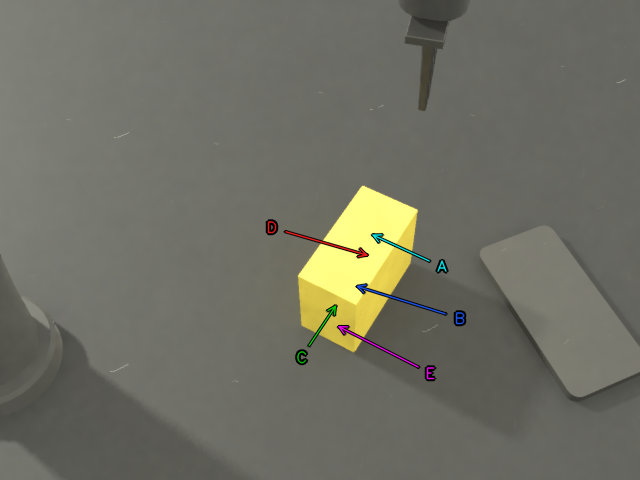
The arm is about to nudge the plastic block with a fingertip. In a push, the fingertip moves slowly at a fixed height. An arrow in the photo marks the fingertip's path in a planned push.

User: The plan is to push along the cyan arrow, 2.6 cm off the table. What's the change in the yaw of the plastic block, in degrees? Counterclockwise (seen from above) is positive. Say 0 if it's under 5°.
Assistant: 31
